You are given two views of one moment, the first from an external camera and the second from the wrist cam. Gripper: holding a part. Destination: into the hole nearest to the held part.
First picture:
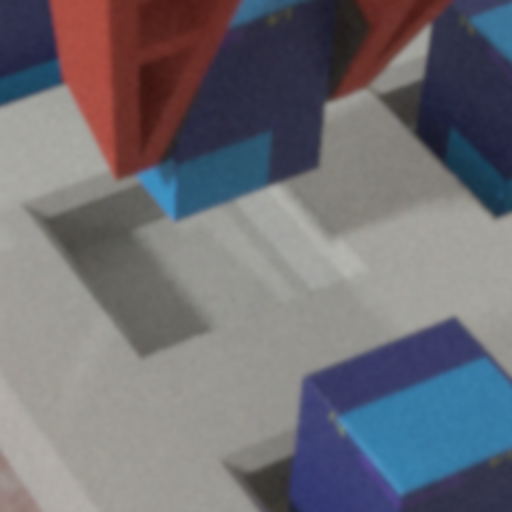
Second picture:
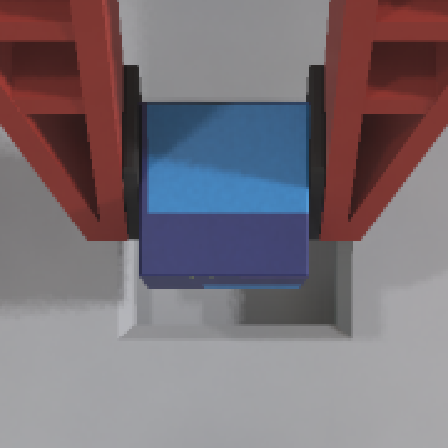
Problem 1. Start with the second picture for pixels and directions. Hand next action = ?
It's lined up and straight, so guide it straight in.
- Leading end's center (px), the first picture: (206, 149)
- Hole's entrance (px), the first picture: (191, 236)
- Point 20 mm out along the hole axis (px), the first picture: (198, 93)
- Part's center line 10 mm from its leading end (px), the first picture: (209, 75)
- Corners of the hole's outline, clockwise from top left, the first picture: (41, 207), (232, 137), (347, 266), (147, 343)
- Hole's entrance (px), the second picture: (235, 219)
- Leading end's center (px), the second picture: (223, 211)
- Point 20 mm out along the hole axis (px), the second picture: (236, 203)
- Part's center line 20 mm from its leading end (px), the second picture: (223, 192)
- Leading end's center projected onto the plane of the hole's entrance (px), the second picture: (224, 220)
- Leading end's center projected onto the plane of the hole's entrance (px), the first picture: (201, 232)
